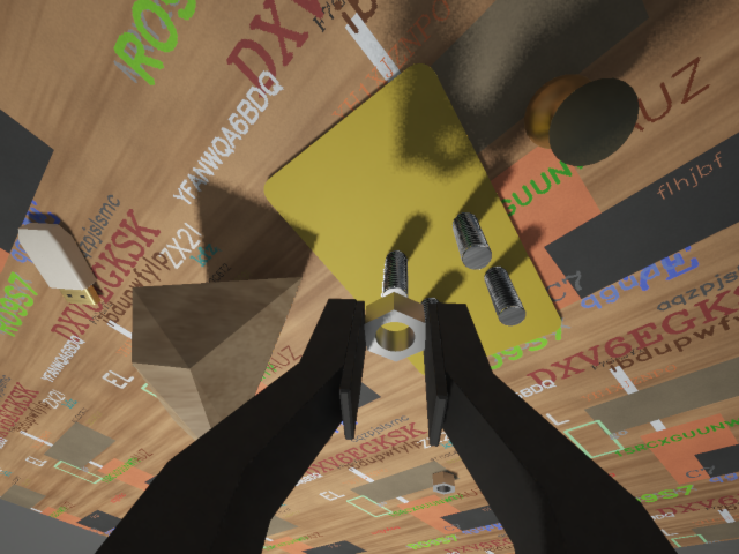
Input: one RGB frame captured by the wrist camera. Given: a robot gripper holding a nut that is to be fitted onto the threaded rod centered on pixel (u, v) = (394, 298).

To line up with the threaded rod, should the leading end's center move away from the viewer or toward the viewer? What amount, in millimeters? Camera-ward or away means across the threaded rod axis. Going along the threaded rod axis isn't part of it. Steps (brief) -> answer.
Leading end at [394, 317], threaded rod at [394, 298]
Gap along the axis ≈ 23.3 mm
Pushed straight on, it lands at [396, 273]
Its miss has a component of 25.2 px toward the viewer
Scale that way ≈ 2.26 px/mm
Offset = 25.2 / 2.26 = 11.2 mm
Answer: away, 11.2 mm

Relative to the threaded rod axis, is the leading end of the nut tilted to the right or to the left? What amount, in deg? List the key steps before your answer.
Leading end at [394, 317]
10 mm back along its center line: [395, 341]
If it were straight, that would be at [394, 342]
The difference has a component of 1.0 px to the right
At about 3.79 px/mm, that's 1.0 / 3.79 = 0.3 mm
Its tail end leans asin(0.3 / 10) = 2° that way, so its leading end points to the left
Answer: left, 2°

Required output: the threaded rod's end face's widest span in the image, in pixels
26 px

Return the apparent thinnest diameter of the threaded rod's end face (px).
20 px

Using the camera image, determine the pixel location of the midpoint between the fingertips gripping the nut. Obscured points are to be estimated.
[395, 325]

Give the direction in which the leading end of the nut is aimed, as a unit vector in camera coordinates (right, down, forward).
[0.06, -0.53, 0.85]

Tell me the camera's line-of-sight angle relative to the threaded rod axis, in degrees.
38°

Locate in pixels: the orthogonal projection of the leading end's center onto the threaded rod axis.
[393, 344]
